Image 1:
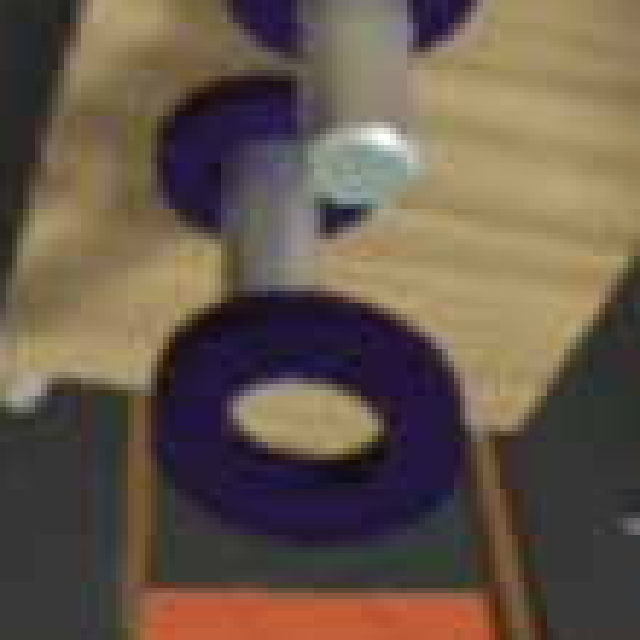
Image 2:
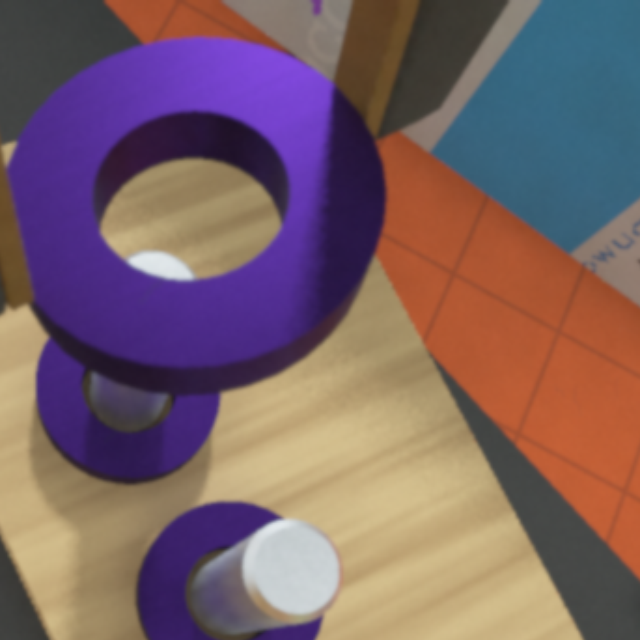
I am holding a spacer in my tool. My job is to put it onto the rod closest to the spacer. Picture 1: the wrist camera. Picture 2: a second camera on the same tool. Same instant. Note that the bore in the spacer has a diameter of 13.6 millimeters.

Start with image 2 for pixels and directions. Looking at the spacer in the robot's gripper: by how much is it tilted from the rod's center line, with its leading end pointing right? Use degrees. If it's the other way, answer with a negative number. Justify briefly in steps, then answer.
Leading end at (189, 235)
10 mm back along its center line: (191, 119)
If it were straight, that would be at (223, 132)
The difference has a component of 34.7 px left
At about 16.68 px/mm, that's 34.7 / 16.68 = 2.1 mm
Its rear end leans asin(2.1 / 10) = 12° that way, so its leading end points right
Final answer: 12

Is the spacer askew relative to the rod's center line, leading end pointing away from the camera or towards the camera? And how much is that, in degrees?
Towards, 2 deg

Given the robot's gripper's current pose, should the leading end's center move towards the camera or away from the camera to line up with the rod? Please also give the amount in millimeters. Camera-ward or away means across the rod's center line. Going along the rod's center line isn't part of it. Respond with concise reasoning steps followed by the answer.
Image 2: leading end at (189, 235), rod at (155, 293)
Image 1: leading end at (306, 400), rod at (359, 174)
Let g be the gap along the axis, d the offset away from image 2's camera, and s the offset to the right in image 2
s ≈ 1.4 mm
In image 2 it looks 4.5 mm out along the axis: 0.52 g + 0.85 d - 0.02 s = 4.5
In image 1 it looks 18.7 mm out along the axis: 0.79 g - 0.31 d + 0.54 s = 18.7
Solving: g = 20.0 mm, d = -6.9 mm
Final answer: Away, 6.9 mm

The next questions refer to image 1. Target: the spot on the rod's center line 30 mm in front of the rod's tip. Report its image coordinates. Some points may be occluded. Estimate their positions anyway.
(373, 479)

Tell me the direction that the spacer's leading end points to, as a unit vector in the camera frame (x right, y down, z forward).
[0.14, -0.52, 0.84]

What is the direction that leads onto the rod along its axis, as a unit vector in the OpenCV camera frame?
[0.04, -0.67, 0.74]

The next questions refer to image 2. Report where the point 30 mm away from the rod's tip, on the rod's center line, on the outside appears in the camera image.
(228, 31)

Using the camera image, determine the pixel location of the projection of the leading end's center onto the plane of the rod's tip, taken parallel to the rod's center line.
(151, 356)

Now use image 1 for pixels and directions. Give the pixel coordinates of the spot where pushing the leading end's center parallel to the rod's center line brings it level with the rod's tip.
(303, 207)
